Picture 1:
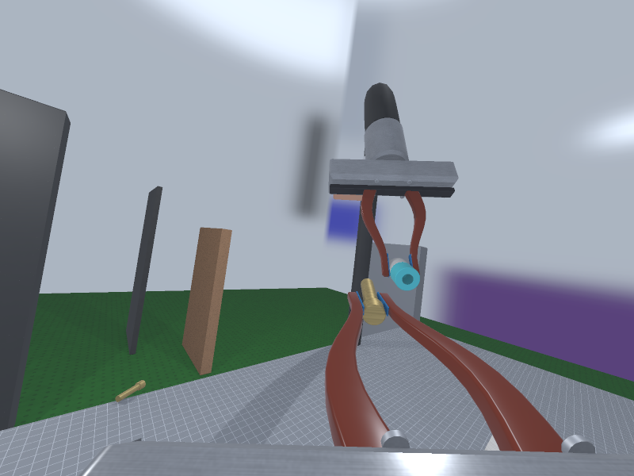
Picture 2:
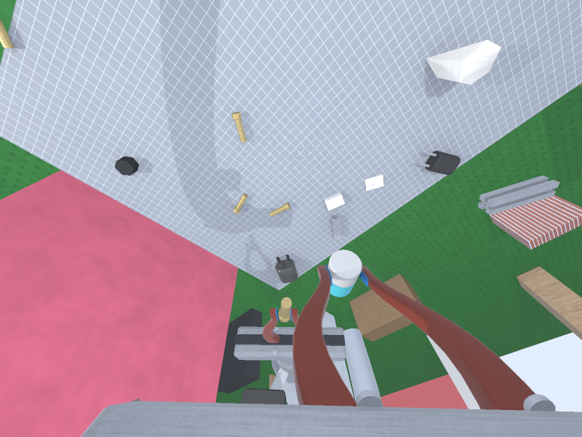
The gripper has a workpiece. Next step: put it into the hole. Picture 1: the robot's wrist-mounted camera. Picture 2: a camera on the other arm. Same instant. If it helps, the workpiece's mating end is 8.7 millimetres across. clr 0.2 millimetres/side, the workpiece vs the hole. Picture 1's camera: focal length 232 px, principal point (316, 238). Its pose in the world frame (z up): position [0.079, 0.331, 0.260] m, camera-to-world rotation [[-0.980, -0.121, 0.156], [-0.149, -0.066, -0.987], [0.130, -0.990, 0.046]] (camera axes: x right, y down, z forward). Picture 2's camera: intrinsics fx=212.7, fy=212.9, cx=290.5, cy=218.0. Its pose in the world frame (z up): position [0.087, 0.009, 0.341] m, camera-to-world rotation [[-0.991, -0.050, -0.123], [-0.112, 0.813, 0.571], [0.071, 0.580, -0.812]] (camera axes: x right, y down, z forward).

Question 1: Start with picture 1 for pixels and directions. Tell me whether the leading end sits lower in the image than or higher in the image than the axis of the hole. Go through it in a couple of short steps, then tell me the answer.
Leading end at (367, 284), hole at (407, 279)
Gap along the axis ≈ 27.4 mm
Pushed straight in, it lands at (361, 271)
Its miss has a component of 7.0 px toward the top of the picture
Scale that way ≈ 1.17 px/mm
Offset = 7.0 / 1.17 = 6.0 mm
So: Higher

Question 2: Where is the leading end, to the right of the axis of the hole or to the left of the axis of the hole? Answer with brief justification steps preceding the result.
Leading end at (367, 284), hole at (407, 279)
Gap along the axis ≈ 27.4 mm
Pushed straight in, it lands at (361, 271)
Its miss has a component of 46.5 px to the left
Scale that way ≈ 1.24 px/mm
Offset = 46.5 / 1.24 = 37.5 mm
So: Left

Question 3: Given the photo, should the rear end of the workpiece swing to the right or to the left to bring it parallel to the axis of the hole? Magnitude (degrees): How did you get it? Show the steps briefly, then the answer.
Leading end at (367, 284)
30 mm back along its center line: (372, 306)
If it were straight, that would be at (375, 304)
The difference has a component of 3.3 px to the left
At about 1.76 px/mm, that's 3.3 / 1.76 = 1.9 mm
Its rear end leans asin(1.9 / 30) = 4° that way, so its leading end points to the right
So: Right, 4°

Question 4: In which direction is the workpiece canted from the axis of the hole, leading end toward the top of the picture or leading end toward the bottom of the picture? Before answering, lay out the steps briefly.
Leading end at (367, 284)
30 mm back along its center line: (372, 306)
If it were straight, that would be at (375, 304)
The difference has a component of 2.1 px toward the bottom of the picture
At about 1.62 px/mm, that's 2.1 / 1.62 = 1.3 mm
Its rear end leans asin(1.3 / 30) = 2° that way, so its leading end points toward the top of the picture
So: Up
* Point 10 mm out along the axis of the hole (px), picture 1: (412, 284)
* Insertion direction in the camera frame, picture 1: [0.05, -0.18, 0.98]
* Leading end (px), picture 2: (286, 302)
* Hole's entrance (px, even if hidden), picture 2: (337, 283)
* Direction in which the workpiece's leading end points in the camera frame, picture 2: [0.06, -0.62, -0.78]
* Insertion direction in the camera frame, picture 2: [0.00, -0.65, -0.76]
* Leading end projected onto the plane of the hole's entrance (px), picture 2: (285, 289)
